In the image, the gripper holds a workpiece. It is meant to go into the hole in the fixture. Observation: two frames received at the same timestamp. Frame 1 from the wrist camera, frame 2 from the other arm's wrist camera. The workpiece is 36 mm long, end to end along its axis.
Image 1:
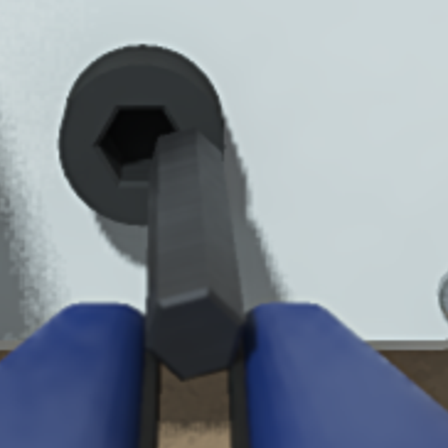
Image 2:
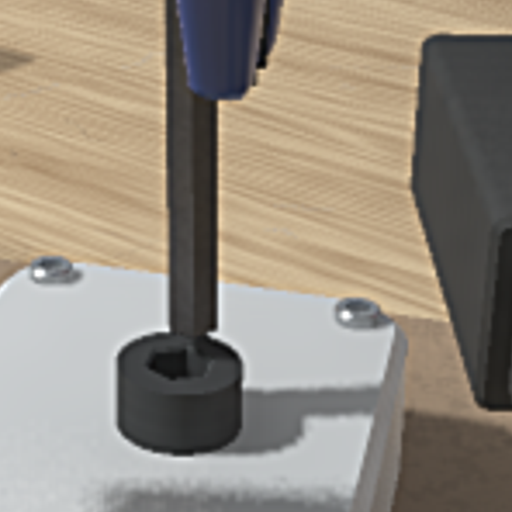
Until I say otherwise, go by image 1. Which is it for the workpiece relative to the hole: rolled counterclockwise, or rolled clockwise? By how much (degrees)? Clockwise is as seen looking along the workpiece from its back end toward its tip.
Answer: 15° counterclockwise
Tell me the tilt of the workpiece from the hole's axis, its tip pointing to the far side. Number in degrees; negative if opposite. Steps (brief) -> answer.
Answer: Tip at (185, 161)
30 mm back along its center line: (193, 300)
If it were straight, that would be at (184, 317)
The difference has a component of 17.0 px to the near side
At about 17.44 px/mm, that's 17.0 / 17.44 = 1.0 mm
Its back end leans asin(1.0 / 30) = 2° that way, so its tip points to the far side
=> 2
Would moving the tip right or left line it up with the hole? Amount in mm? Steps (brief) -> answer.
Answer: Tip at (185, 161), hole at (141, 146)
Gap along the axis ≈ 2.1 mm
Pushed straight in, it lands at (185, 153)
Its miss has a component of 44.3 px right
Scale that way ≈ 14.11 px/mm
Offset = 44.3 / 14.11 = 3.1 mm
=> 3.1 mm left
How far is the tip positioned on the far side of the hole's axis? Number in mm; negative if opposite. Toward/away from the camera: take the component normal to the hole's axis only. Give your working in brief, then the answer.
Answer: Image 1: tip at (185, 161), hole at (141, 146)
Image 2: tip at (192, 327), hole at (179, 361)
Let g be the gap along the axis, d the offset away from image 1's camera, and s the offset to the right in image 1
s ≈ 3.1 mm
In image 1 it looks 0.7 mm out along the axis: 0.27 g + 0.96 d - 0.05 s = 0.7
In image 2 it looks 3.3 mm out along the axis: 0.87 g - 0.14 d + 0.48 s = 3.3
Solving: g = 2.1 mm, d = 0.3 mm
=> 0.3
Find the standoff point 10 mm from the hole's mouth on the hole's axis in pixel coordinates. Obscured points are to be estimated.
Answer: (137, 187)
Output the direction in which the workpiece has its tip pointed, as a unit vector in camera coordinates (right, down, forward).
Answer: [-0.02, -0.38, 0.93]
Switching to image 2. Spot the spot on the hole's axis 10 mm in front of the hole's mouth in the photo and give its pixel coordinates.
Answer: (181, 265)
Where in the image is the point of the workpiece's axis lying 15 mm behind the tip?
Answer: (191, 179)
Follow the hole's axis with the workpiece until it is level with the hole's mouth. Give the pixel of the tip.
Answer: (192, 346)
